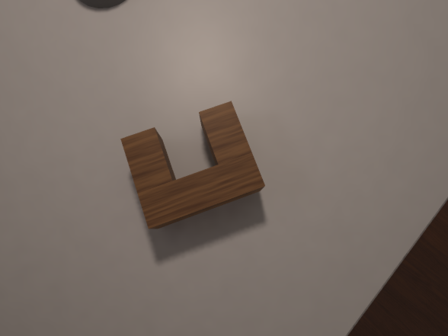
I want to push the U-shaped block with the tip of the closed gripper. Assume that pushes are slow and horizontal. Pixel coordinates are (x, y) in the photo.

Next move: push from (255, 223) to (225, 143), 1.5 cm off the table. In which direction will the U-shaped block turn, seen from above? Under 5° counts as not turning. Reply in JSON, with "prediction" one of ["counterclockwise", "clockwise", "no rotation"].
{"prediction": "counterclockwise"}

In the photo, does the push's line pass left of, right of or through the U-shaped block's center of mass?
Right of it

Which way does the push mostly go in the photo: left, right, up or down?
up
